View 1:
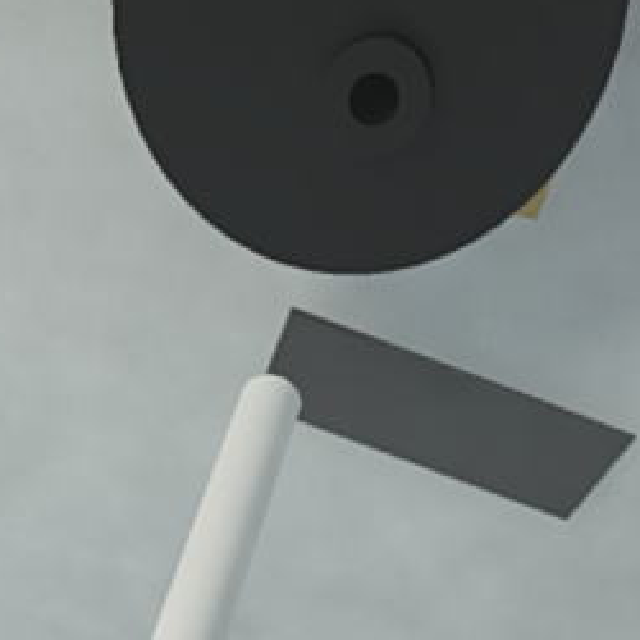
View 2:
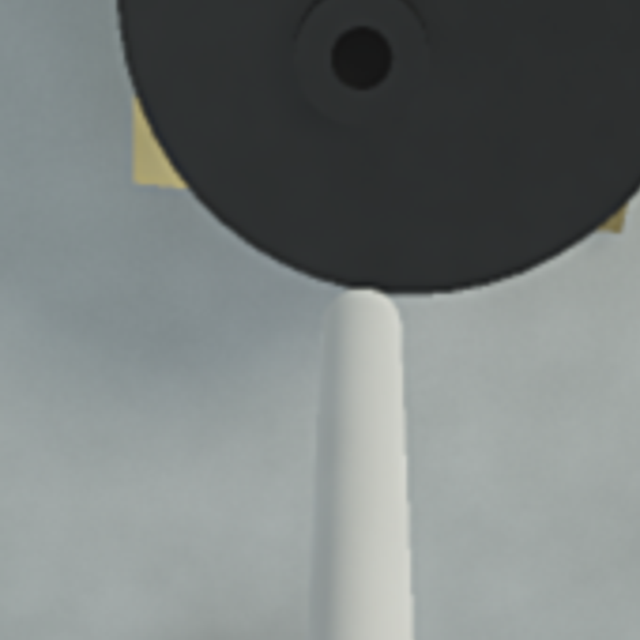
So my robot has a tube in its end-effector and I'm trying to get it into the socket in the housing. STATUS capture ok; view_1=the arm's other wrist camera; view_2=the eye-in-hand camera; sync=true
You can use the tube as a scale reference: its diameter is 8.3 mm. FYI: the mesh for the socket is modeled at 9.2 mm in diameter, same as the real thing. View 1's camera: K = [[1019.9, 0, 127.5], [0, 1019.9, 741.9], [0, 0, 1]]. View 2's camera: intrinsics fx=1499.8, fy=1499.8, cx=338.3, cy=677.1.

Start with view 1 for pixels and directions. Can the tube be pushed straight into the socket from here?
Yes. It's lined up and straight, so guide it straight in.
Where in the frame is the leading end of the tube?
(270, 400)
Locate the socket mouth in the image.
(373, 100)
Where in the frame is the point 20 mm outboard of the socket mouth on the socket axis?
(354, 156)
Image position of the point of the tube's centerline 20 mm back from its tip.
(237, 499)
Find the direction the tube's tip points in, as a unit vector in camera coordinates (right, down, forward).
[0.29, -0.81, 0.51]
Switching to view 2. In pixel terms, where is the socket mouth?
(361, 58)
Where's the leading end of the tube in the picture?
(360, 325)
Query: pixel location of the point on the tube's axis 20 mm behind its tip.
(360, 423)
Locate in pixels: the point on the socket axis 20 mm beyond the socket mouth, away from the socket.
(361, 105)
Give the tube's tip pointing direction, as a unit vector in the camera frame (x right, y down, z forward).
[0.01, -0.64, 0.77]
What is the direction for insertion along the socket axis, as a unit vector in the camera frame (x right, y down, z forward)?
[0.01, -0.64, 0.77]
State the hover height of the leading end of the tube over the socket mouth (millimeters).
86.5
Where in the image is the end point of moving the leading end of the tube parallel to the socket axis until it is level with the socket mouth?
(361, 57)
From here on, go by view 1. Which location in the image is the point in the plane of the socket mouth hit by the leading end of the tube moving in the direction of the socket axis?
(373, 100)
